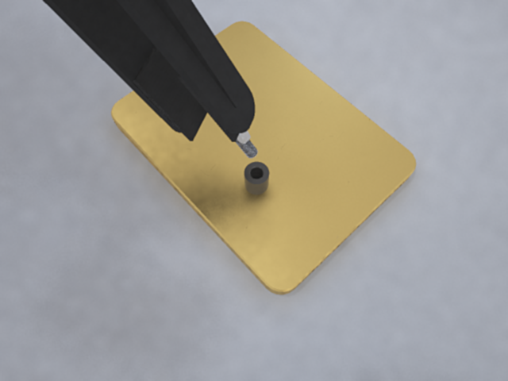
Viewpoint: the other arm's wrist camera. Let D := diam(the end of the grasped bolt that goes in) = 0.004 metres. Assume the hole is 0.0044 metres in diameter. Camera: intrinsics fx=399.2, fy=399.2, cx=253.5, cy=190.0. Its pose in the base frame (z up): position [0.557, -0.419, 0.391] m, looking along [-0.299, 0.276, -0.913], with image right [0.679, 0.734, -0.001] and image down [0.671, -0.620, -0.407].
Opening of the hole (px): (256, 172)
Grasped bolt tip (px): (252, 153)
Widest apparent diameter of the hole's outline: 13 px
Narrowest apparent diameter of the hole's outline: 12 px
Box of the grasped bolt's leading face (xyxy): [247, 148, 258, 158]
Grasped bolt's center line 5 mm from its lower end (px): (245, 144)
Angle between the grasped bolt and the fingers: 0 degrees
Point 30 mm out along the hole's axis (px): (257, 121)
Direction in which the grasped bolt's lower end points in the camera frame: [0.46, 0.51, 0.72]
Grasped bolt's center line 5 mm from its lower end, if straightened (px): (252, 145)
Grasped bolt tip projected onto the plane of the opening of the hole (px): (252, 163)

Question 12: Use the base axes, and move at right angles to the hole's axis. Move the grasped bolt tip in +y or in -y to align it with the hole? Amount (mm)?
1.3 mm -y

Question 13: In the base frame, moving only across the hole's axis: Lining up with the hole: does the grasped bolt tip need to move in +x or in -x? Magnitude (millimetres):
3.3 mm +x

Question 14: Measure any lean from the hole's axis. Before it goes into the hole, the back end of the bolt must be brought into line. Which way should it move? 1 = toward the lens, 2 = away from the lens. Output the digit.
1

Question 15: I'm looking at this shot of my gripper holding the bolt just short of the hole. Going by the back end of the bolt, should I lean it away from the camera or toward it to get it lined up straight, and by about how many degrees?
Toward the camera, 11°

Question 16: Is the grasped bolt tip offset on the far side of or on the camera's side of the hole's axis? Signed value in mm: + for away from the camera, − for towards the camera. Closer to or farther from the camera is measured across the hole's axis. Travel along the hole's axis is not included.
+3.3

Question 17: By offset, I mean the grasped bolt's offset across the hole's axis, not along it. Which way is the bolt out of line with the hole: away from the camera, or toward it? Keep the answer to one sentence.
It is out of line away from the camera.

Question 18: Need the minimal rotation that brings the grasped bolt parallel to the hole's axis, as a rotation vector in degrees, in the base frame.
[-13, 26, 0]

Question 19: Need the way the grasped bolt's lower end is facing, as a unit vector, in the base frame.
[0.44, 0.22, -0.87]

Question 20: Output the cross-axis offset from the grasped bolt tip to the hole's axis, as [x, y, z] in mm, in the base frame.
[3.3, -1.3, 0.0]
